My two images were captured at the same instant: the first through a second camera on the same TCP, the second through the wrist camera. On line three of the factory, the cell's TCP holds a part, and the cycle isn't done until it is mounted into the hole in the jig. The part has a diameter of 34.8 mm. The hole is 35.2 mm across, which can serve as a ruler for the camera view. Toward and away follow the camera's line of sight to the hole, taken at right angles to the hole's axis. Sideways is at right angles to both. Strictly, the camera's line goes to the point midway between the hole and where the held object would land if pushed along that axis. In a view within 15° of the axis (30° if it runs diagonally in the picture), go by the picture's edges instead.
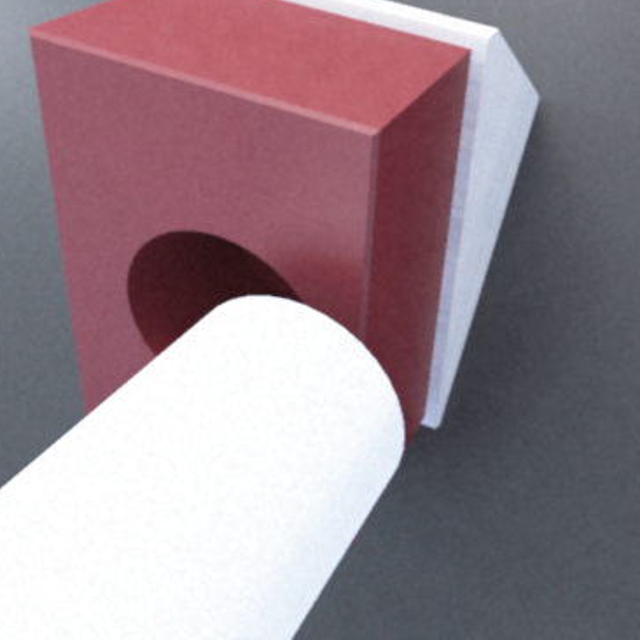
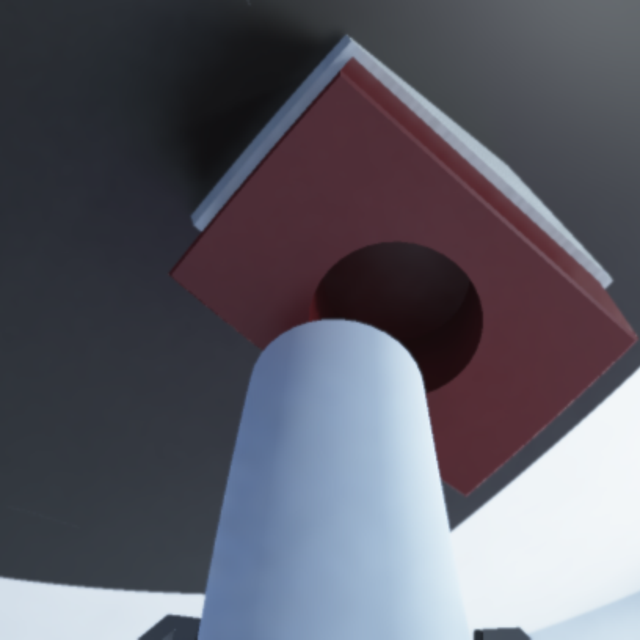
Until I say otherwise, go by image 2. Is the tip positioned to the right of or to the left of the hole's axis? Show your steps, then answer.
Tip at (336, 397), hole at (396, 324)
Gap along the axis ≈ 7.8 mm
Pushed straight in, it lands at (339, 377)
Its miss has a component of 52.7 px to the left
Scale that way ≈ 4.89 px/mm
Offset = 52.7 / 4.89 = 10.8 mm
=> left

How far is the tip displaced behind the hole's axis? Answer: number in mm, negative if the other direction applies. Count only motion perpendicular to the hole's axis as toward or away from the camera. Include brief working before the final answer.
Image 2: tip at (336, 397), hole at (396, 324)
Image 1: tip at (293, 402), hole at (222, 328)
Let g be the gap along the axis, d the offset away from image 2's camera, and s the offset to the right in image 2
s ≈ -10.8 mm
In image 2 it looks 14.8 mm out along the axis: 0.43 g + 0.9 d + 0.08 s = 14.8
In image 1 it looks 0.7 mm out along the axis: 0.8 g - 0.56 d - 0.2 s = 0.7
Solving: g = 7.8 mm, d = 13.7 mm
=> 13.7

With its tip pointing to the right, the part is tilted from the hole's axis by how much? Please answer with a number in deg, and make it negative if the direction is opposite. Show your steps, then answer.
Tip at (336, 397)
50 mm back along its center line: (334, 584)
If it were straight, that would be at (314, 578)
The difference has a component of 20.2 px to the right
At about 7.15 px/mm, that's 20.2 / 7.15 = 2.8 mm
Its tail end leans asin(2.8 / 50) = 3° that way, so its tip points to the left
=> -3

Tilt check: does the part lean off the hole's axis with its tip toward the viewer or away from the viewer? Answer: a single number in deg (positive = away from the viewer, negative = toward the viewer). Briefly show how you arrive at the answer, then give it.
Tip at (336, 397)
50 mm back along its center line: (334, 584)
If it were straight, that would be at (314, 578)
The difference has a component of 5.0 px away from the viewer
At about 4.69 px/mm, that's 5.0 / 4.69 = 1.1 mm
Its tail end leans asin(1.1 / 50) = 1° that way, so its tip points toward the viewer
=> -1
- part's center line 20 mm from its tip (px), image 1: (201, 510)
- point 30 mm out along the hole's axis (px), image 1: (70, 478)
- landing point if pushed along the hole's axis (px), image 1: (321, 367)

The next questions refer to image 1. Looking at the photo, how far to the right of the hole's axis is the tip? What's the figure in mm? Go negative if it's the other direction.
15.3

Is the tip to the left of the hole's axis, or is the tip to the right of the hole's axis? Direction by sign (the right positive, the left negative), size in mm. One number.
15.3
